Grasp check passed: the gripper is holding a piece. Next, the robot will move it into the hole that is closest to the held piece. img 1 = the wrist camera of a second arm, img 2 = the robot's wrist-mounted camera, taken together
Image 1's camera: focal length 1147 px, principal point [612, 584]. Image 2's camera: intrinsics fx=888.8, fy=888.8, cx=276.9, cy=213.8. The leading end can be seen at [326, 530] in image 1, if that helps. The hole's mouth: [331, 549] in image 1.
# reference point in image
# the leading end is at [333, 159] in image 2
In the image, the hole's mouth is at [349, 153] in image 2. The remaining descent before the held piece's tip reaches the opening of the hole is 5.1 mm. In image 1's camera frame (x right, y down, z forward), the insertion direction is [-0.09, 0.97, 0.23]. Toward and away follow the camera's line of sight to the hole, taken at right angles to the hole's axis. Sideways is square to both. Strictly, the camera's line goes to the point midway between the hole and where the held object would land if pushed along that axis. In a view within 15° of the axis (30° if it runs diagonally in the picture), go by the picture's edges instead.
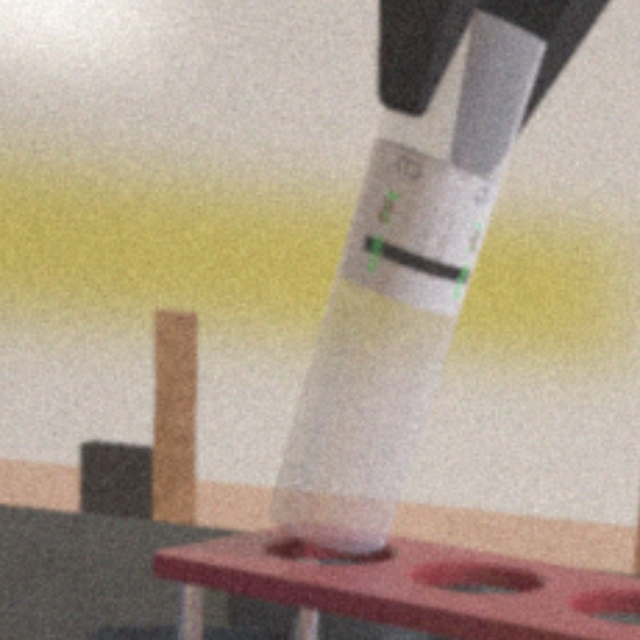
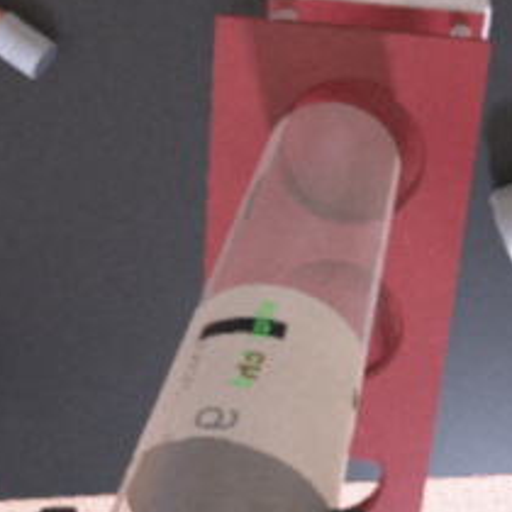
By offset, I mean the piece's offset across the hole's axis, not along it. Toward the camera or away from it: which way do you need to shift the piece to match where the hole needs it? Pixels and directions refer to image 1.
Away
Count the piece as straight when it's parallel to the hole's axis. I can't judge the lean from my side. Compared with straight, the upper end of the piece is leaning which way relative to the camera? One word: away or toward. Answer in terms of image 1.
toward
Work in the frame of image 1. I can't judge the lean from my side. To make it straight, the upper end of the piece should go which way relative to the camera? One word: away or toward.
away
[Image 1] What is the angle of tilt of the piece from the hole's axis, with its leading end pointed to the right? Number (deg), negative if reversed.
-14
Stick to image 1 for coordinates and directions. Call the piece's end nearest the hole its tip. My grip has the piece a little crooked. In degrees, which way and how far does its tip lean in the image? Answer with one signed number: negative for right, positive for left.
14°
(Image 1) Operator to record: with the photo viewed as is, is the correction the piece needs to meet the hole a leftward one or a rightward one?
Rightward
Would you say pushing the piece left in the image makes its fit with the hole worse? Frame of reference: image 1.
Yes
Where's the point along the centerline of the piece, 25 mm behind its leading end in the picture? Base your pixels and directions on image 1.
[356, 430]
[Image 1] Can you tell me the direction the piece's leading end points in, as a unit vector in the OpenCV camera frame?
[-0.35, 0.89, 0.30]
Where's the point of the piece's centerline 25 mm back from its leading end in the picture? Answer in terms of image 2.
[312, 230]
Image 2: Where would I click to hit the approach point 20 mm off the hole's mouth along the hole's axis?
[335, 180]
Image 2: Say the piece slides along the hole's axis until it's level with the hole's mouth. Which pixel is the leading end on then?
[336, 153]
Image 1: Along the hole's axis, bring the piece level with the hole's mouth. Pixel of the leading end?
[325, 551]
